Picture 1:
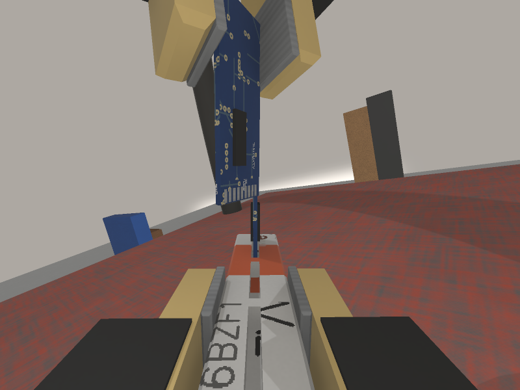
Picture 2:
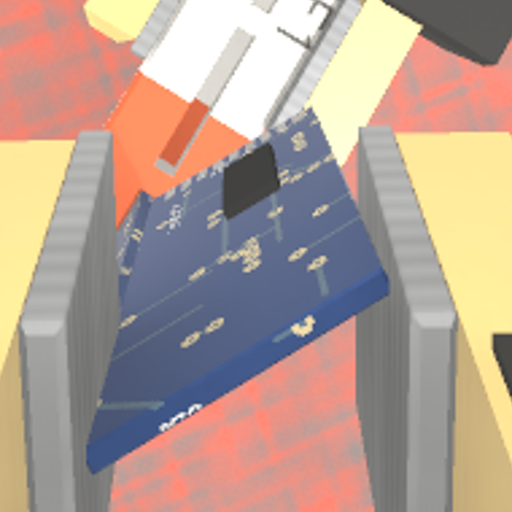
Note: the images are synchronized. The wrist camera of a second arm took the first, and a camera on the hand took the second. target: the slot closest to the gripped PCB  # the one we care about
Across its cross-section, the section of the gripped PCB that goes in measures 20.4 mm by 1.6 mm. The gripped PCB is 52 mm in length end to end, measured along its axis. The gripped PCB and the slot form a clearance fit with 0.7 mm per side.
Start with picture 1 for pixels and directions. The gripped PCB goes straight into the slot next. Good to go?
Not yet. Twist the gripped PCB 28.7 deg counterclockwise, as seen from its back end. Move the gripped PCB 4.3 mm right. Then guide it straight in.
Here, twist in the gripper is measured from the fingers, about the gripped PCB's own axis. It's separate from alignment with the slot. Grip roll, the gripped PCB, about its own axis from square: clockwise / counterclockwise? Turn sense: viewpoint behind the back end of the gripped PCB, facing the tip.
Counterclockwise
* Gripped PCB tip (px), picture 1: [240, 200]
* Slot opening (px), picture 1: [254, 277]
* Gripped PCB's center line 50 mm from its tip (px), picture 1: [240, 12]
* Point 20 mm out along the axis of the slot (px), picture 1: [254, 214]
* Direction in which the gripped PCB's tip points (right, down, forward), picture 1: [-0.01, 0.99, 0.14]
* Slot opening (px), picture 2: [205, 100]
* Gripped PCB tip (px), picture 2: [235, 158]
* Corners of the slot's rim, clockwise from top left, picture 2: [237, 25], [256, 37], [172, 177], [153, 165]
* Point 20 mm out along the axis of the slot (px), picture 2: [203, 129]
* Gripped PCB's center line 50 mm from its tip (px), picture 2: [238, 356]
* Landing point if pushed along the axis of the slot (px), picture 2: [232, 117]
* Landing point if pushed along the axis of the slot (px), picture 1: [240, 277]
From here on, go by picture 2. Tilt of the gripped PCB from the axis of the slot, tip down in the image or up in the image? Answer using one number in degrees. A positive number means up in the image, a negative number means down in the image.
+0.6
